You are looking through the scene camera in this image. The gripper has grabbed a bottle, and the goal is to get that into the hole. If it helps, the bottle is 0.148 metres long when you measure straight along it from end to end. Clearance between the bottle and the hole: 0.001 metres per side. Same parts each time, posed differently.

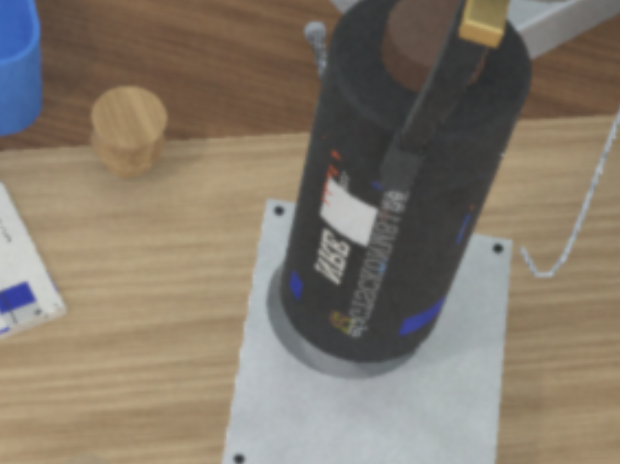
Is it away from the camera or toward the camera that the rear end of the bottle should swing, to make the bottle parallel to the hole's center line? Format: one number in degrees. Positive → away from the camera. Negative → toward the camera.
-1.8
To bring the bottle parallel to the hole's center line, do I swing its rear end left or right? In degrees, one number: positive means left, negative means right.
-1.0
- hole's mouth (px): (348, 306)

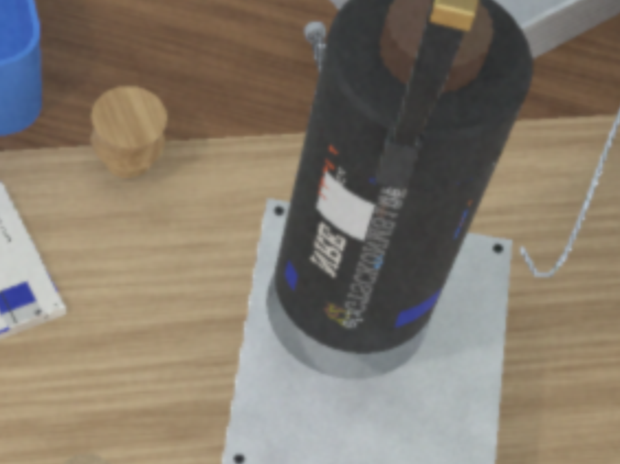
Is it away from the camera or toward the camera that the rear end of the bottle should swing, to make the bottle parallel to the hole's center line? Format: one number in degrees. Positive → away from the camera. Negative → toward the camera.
0.0
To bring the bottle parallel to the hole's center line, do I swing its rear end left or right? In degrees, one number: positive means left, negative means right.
0.0
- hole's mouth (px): (348, 306)

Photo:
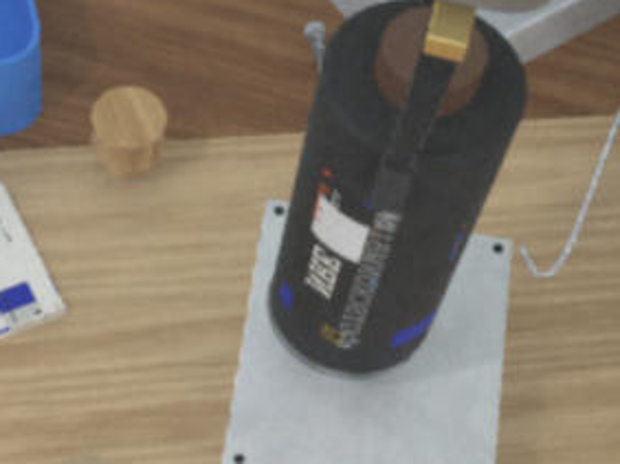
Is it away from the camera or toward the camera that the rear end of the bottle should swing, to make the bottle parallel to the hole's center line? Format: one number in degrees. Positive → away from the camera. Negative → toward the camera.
0.0
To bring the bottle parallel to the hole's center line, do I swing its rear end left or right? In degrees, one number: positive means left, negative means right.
0.0
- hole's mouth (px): (348, 306)

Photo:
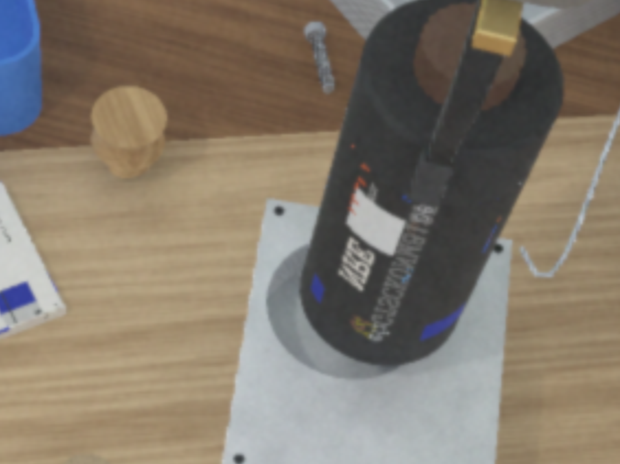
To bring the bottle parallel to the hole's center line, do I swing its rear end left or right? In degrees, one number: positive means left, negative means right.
0.4
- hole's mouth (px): (348, 306)

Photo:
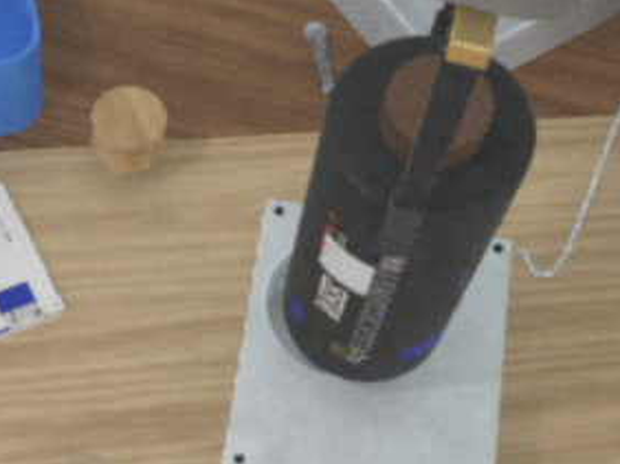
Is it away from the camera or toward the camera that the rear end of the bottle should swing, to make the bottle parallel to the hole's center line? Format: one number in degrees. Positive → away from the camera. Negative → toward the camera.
6.6
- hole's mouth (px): (348, 306)

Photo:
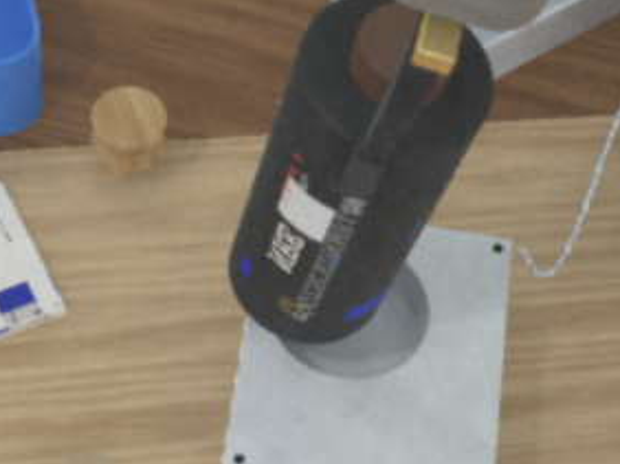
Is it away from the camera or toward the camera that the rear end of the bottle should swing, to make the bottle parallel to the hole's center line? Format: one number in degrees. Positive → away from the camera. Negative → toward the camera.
1.7
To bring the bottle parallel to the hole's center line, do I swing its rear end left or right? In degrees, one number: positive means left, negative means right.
4.9
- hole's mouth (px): (348, 306)

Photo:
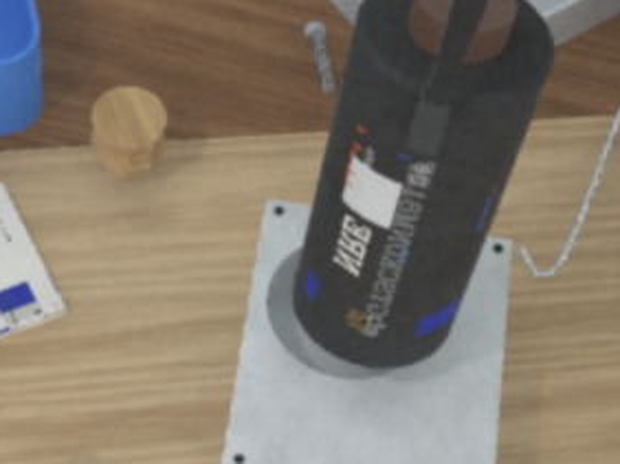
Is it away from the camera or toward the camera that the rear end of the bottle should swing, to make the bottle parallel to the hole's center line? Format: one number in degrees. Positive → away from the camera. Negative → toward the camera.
-9.3
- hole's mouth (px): (348, 306)

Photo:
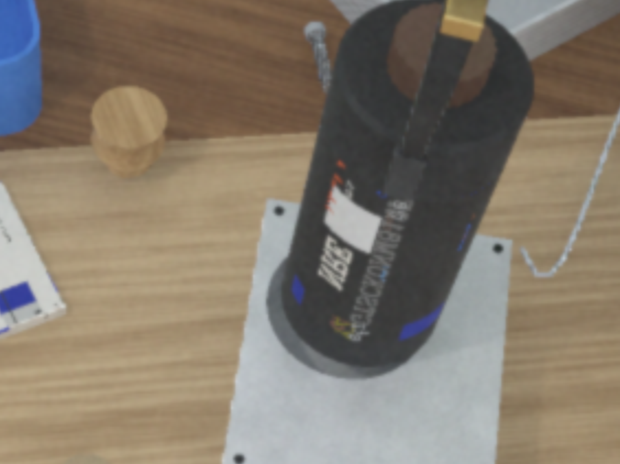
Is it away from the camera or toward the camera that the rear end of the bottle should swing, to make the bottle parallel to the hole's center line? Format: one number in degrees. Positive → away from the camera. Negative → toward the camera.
-1.7
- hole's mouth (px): (348, 306)
